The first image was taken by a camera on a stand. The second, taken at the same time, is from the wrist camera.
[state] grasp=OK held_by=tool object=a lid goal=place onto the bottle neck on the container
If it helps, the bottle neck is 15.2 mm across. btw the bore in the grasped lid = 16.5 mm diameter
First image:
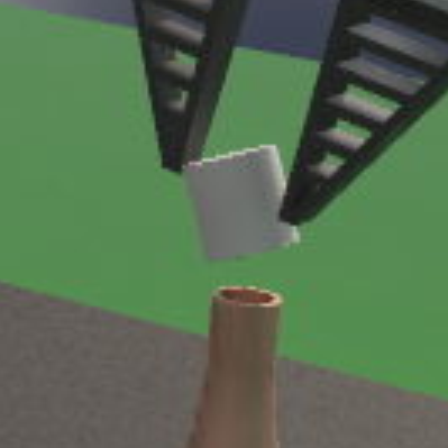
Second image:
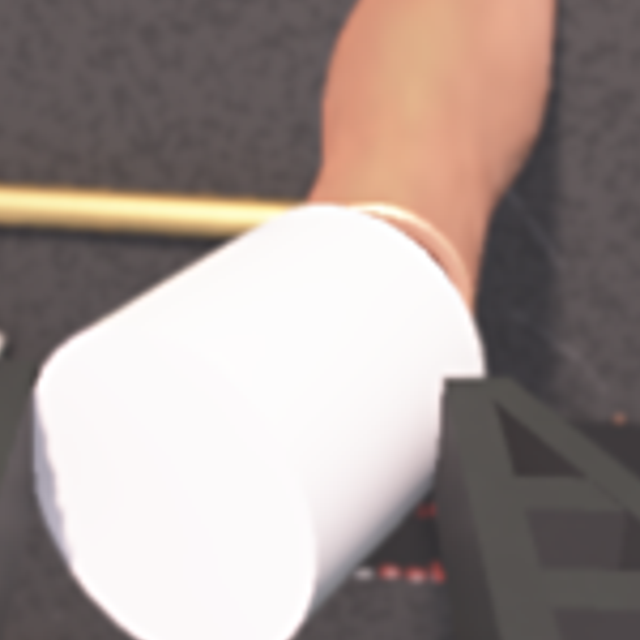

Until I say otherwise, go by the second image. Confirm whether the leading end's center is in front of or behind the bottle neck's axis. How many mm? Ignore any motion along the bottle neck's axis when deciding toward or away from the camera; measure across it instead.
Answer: in front, 1.1 mm

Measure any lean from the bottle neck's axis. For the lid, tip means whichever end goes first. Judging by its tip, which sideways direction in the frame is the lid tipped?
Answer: Right

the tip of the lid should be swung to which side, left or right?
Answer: left
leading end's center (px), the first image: [252, 251]
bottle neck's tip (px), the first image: [247, 296]
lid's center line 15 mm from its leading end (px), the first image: [236, 185]
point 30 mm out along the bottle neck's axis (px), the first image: [259, 164]
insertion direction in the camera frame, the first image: [-0.05, 0.98, 0.20]
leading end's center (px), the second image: [350, 347]
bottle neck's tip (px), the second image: [373, 298]
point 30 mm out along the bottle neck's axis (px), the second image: [301, 539]
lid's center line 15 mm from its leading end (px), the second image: [229, 444]
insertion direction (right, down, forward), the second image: [0.20, -0.28, 0.94]
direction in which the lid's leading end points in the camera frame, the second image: [0.55, -0.21, 0.81]
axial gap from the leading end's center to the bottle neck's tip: 9.9 mm
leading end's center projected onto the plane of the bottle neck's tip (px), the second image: [370, 283]
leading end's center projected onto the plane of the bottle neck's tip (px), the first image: [248, 294]
